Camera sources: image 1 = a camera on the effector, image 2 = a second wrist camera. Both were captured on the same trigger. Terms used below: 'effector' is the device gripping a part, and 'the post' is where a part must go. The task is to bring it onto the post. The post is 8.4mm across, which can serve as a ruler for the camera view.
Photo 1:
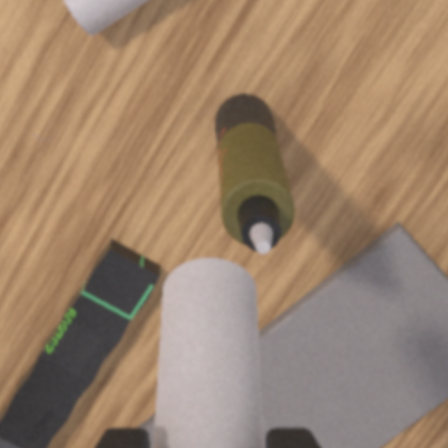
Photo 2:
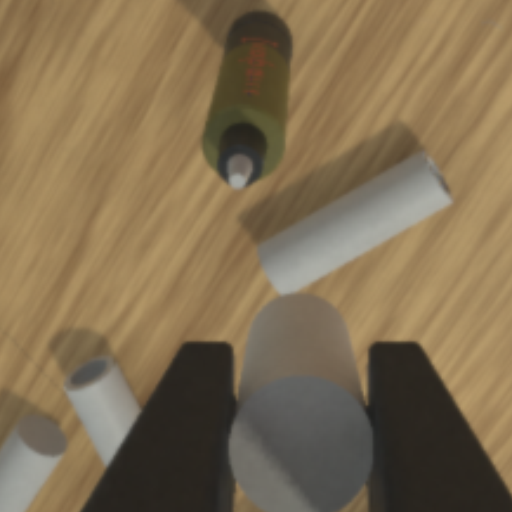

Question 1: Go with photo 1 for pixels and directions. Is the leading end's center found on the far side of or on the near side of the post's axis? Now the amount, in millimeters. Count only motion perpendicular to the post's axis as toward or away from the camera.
near side, 9 mm
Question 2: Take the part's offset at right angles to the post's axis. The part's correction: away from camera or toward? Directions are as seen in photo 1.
Away from the camera.
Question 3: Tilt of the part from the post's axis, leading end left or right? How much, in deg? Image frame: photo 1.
right, 3 degrees
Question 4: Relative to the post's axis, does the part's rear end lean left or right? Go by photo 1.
left
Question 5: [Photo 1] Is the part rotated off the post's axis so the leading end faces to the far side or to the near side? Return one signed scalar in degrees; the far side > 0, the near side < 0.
-18
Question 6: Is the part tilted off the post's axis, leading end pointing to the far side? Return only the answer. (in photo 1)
no
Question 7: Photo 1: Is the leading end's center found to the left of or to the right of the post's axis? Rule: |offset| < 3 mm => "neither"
left
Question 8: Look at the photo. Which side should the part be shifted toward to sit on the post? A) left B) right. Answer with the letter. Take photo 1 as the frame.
B
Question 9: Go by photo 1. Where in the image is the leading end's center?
(209, 291)
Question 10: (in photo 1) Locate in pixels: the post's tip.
(263, 247)
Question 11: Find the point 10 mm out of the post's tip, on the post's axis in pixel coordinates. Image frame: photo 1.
(267, 270)
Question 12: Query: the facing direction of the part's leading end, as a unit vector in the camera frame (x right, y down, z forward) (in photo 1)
[0.01, -0.64, 0.77]
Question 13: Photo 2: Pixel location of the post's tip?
(237, 181)
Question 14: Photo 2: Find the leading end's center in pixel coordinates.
(298, 343)
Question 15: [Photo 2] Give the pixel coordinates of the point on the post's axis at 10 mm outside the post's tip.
(233, 207)
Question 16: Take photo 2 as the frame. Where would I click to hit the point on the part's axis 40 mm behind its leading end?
(301, 432)
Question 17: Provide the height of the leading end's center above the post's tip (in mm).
35 mm
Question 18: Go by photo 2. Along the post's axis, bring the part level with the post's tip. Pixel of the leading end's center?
(301, 230)
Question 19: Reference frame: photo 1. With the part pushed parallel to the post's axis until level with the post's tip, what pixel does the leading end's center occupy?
(207, 204)
